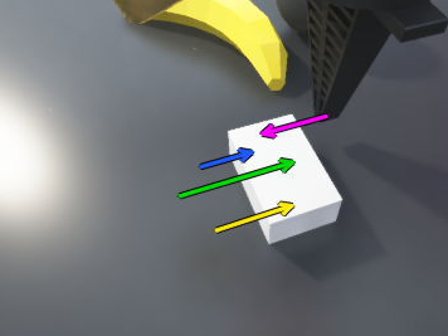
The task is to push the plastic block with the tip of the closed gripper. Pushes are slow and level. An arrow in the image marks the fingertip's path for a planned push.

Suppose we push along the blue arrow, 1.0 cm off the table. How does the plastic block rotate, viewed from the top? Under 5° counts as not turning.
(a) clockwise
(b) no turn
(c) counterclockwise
a
